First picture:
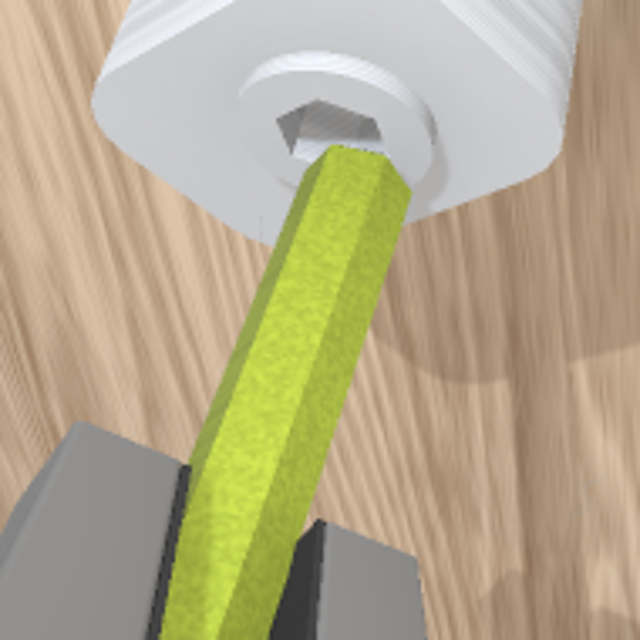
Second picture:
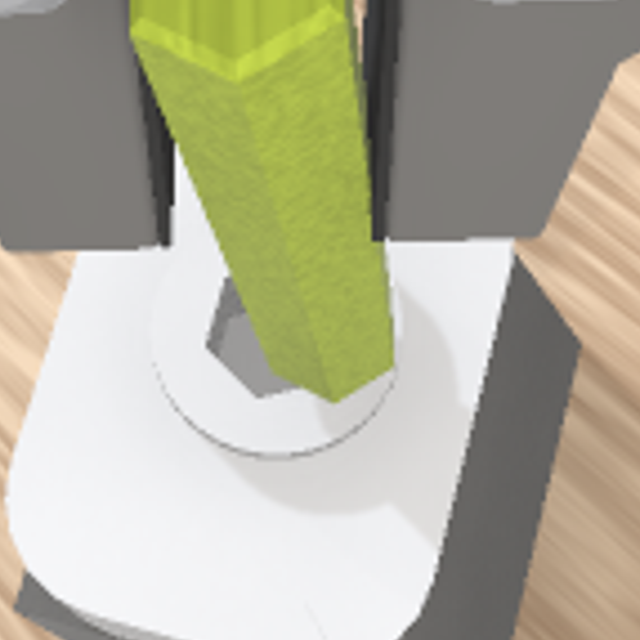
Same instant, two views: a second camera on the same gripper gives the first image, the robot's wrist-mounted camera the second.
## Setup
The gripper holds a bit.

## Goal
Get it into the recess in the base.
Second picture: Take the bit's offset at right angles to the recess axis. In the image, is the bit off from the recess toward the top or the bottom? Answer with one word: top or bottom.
bottom
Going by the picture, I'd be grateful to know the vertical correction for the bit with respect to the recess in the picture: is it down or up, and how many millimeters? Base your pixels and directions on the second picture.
Up, 1.0 mm
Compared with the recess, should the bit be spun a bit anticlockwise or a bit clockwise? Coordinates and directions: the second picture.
clockwise
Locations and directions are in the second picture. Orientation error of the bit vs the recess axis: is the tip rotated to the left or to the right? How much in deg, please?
right, 5.5°
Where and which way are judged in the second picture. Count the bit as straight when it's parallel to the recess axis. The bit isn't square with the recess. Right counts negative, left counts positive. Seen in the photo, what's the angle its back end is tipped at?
5.5°
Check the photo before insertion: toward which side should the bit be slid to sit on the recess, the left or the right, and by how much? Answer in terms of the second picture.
The left, 3.9 mm
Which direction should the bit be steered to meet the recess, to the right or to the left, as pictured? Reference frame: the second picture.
It should be steered to the left.
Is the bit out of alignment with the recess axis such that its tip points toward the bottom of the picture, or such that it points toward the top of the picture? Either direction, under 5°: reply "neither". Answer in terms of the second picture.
neither
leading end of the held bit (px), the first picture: [360, 176]
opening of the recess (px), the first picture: [332, 138]
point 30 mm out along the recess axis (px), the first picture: [246, 452]
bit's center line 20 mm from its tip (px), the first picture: [292, 364]
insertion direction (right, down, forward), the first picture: [0.18, -0.78, 0.60]
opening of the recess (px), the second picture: [277, 328]
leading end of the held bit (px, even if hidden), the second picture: [332, 337]
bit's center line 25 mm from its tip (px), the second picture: [303, 225]
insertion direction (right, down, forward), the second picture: [0.00, 0.28, 0.96]
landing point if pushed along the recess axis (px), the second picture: [331, 342]
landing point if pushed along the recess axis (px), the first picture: [364, 162]
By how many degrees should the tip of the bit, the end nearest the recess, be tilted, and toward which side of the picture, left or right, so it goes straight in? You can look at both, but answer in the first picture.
4.6° to the left
